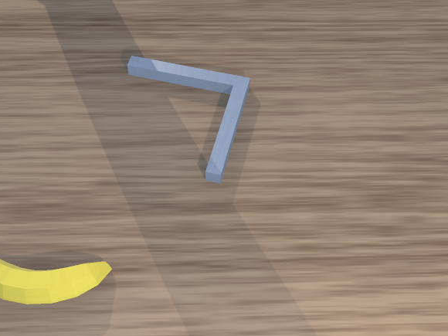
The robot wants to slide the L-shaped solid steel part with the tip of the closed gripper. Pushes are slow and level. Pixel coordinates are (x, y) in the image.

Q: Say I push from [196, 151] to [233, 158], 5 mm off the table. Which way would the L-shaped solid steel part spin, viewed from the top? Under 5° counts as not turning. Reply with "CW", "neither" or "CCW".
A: CCW
